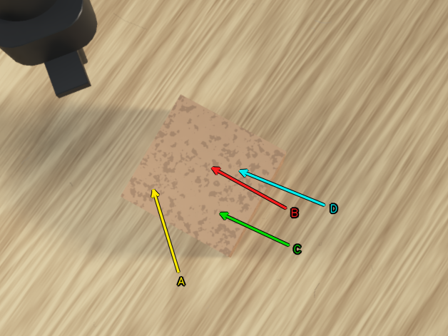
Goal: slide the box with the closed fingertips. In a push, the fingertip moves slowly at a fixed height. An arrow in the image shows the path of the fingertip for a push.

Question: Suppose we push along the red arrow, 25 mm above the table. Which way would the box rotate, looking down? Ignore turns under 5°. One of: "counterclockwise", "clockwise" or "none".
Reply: counterclockwise
